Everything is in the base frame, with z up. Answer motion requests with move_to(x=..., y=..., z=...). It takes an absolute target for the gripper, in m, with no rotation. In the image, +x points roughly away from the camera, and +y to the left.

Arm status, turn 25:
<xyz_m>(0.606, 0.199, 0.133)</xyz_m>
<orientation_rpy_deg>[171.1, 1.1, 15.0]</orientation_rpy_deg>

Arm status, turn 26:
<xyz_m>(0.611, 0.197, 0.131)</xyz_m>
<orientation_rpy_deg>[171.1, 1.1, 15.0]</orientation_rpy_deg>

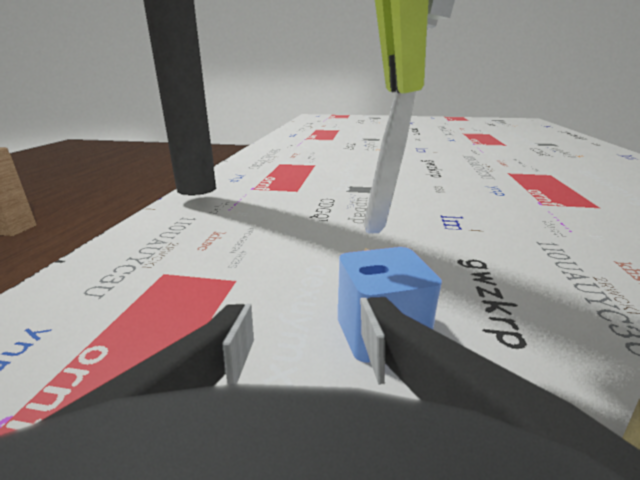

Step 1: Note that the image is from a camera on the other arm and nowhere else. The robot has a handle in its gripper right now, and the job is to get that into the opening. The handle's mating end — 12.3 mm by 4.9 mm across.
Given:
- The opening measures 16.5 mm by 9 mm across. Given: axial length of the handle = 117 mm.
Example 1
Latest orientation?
[171.1, 1.1, 15.0]

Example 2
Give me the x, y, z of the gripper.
(0.611, 0.197, 0.131)

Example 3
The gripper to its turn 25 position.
move_to(x=0.606, y=0.199, z=0.133)

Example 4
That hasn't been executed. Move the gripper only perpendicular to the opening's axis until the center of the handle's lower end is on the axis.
move_to(x=0.610, y=0.195, z=0.131)
